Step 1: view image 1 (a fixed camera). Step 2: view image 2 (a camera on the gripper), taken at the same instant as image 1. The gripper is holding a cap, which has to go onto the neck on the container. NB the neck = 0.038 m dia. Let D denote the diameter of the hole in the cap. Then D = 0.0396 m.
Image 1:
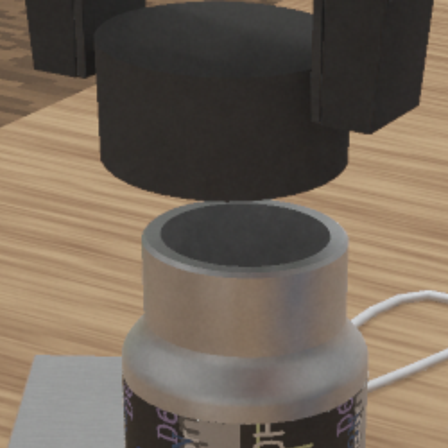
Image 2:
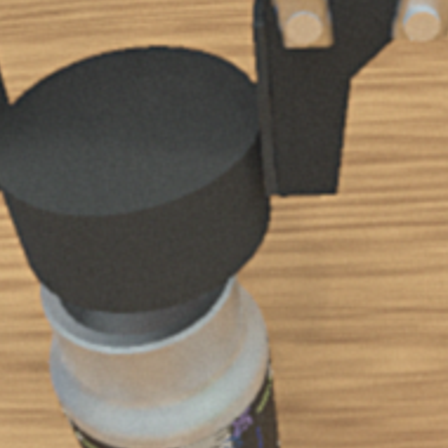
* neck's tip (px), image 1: (245, 233)
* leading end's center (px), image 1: (225, 156)
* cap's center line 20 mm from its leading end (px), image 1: (224, 45)
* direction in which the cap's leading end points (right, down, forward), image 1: [-0.05, 0.84, 0.54]
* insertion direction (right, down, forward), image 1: [-0.05, 0.85, 0.52]
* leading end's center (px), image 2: (145, 217)
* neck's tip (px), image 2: (135, 270)
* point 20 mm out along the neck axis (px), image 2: (115, 191)
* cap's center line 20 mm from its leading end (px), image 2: (125, 126)
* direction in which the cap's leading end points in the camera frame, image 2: [0.03, 0.67, 0.74]
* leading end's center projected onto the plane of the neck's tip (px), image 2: (158, 270)
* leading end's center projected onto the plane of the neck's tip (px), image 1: (225, 228)

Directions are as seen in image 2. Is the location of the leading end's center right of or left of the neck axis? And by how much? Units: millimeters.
right, 4.1 mm

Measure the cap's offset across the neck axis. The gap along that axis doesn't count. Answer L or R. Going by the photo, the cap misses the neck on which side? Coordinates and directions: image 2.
R

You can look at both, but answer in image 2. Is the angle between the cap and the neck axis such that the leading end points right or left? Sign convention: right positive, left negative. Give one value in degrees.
0

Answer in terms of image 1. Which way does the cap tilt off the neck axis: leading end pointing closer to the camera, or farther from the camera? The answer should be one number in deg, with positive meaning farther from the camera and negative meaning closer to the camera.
+1
